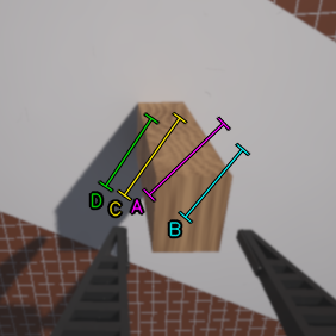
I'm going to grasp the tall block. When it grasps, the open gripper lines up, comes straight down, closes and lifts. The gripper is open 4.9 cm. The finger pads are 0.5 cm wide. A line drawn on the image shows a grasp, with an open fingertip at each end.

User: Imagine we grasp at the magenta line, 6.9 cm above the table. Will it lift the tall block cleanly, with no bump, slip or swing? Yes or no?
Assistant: No
